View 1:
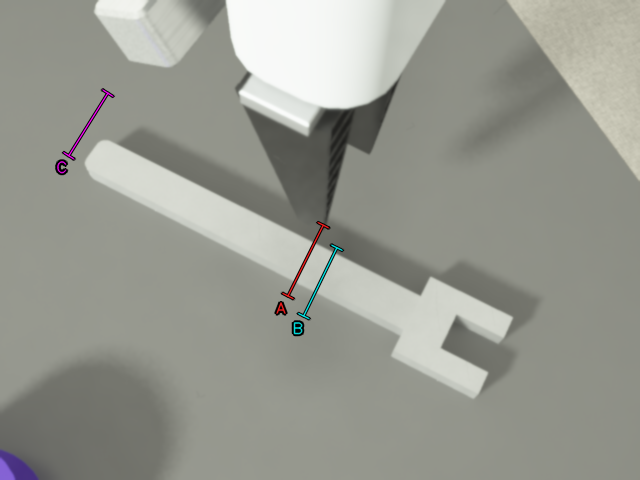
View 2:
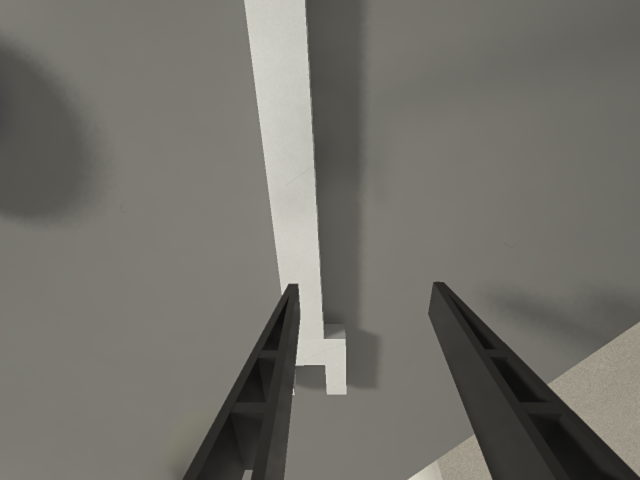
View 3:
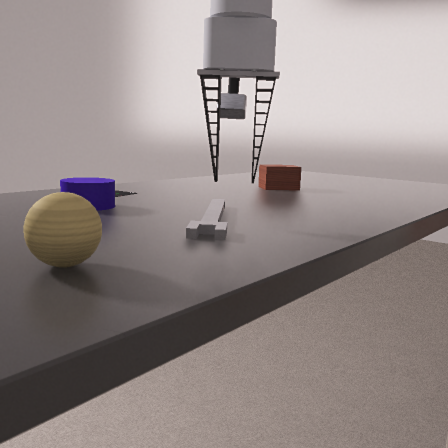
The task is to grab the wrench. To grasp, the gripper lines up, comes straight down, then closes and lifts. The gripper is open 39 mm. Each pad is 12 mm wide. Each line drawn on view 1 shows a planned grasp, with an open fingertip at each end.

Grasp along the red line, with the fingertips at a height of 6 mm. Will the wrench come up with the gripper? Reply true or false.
true
